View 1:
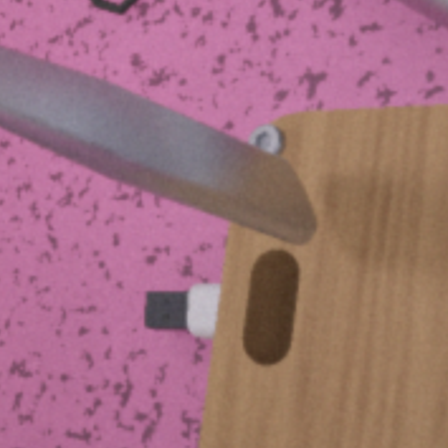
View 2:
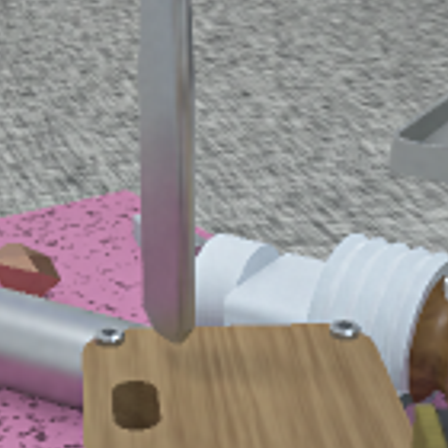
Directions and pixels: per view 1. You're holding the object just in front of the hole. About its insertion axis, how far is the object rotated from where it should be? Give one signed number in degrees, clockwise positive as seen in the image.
-28°
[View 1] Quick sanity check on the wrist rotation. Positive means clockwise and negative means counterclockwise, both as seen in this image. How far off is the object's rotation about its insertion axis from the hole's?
-28°
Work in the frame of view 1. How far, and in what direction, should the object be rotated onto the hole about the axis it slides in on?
28 degrees clockwise
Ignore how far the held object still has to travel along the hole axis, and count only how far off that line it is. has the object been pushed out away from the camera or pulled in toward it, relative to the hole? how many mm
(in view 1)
pulled in toward the camera, 3.2 mm
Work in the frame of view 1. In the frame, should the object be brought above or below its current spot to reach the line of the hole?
Below
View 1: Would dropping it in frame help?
Yes
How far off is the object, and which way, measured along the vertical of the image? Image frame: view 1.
16.6 mm toward the top
